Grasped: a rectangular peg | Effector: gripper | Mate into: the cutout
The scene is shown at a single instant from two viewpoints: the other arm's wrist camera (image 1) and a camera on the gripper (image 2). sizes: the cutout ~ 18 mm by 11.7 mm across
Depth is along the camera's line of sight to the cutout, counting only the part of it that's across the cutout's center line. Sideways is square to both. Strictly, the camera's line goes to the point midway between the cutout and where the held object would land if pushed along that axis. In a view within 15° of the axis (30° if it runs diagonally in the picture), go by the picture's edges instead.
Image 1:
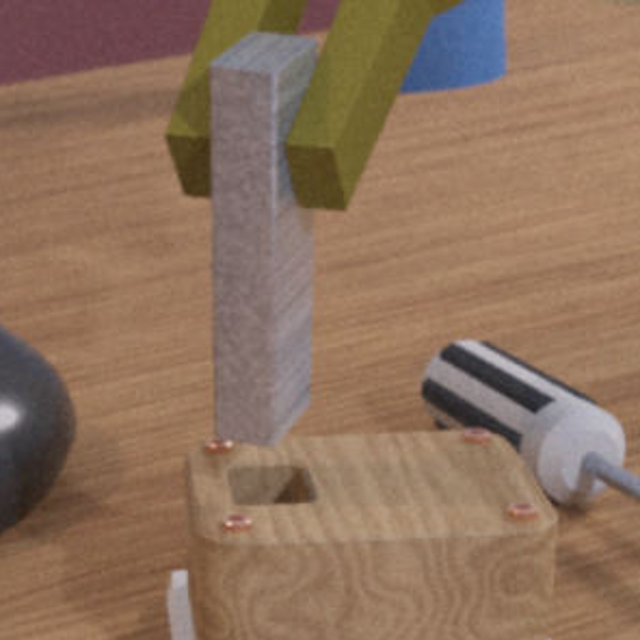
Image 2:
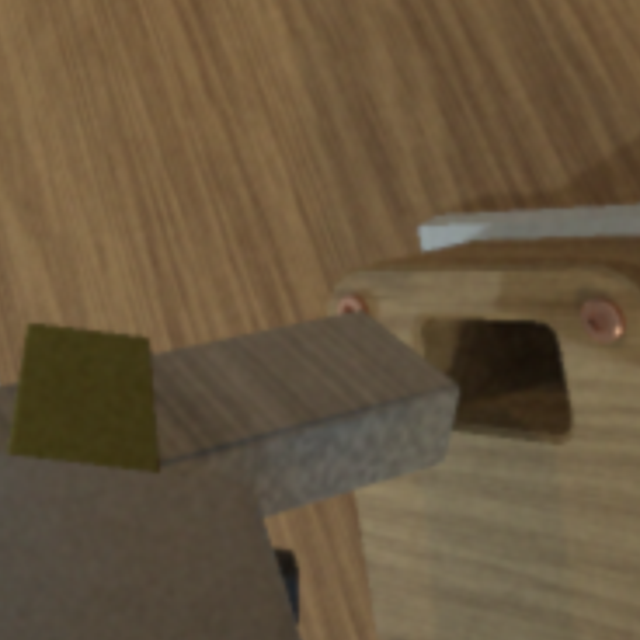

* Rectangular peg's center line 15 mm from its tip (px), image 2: [285, 412]
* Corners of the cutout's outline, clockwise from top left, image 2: [413, 318], [551, 322], [572, 439], [430, 421]
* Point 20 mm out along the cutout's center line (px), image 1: [268, 349]
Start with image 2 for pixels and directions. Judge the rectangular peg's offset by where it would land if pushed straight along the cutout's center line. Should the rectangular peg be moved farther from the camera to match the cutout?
No
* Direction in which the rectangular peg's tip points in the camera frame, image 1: [0.00, 0.79, 0.62]
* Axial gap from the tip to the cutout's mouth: 11 mm
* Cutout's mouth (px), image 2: [487, 374]
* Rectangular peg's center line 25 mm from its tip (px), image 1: [263, 253]
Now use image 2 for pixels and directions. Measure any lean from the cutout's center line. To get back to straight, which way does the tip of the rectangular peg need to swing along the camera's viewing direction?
Away from the camera
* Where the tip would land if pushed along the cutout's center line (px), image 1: [263, 489]
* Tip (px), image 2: [398, 383]
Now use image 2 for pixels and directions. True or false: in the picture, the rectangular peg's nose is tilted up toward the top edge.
False
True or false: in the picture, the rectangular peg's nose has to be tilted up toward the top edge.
True
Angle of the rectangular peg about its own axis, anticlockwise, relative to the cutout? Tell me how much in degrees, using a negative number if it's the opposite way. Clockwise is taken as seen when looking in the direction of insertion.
-27
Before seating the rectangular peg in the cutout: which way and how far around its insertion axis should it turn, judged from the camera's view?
counterclockwise 27°
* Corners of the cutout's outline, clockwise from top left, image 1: [225, 462], [300, 459], [314, 501], [234, 504]
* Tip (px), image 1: [263, 419]
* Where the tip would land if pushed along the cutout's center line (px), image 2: [461, 362]
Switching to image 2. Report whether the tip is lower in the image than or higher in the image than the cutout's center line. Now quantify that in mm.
2 mm higher
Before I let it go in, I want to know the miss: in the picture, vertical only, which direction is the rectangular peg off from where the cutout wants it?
Up
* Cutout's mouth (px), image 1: [268, 481]
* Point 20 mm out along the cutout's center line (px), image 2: [366, 417]
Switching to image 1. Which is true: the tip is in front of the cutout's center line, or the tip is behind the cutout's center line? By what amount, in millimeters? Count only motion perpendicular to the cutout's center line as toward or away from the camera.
3 mm in front
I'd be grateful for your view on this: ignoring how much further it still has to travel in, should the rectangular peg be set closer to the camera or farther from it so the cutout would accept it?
farther
